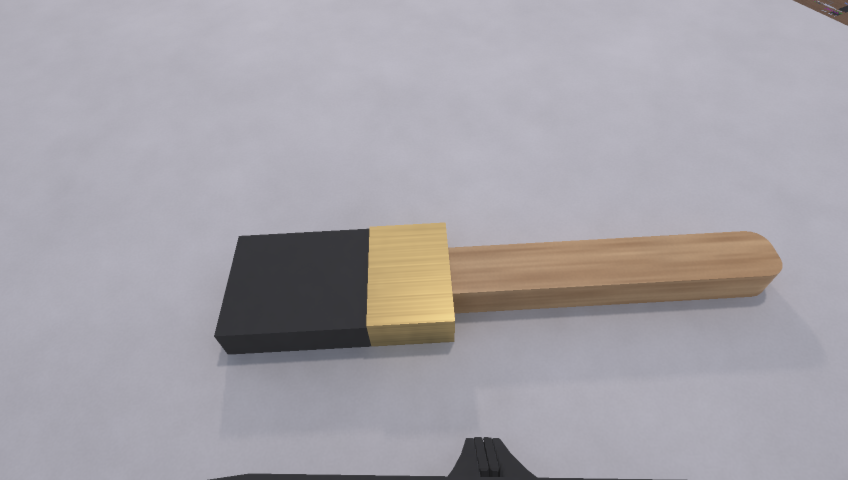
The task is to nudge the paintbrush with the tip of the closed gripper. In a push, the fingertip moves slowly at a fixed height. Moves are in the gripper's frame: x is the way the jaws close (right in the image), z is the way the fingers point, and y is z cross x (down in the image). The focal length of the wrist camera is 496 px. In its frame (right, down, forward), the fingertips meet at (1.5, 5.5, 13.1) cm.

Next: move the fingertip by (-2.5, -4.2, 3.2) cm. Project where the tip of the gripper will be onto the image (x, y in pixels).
(399, 283)

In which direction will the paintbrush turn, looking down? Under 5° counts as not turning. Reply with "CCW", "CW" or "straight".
CW
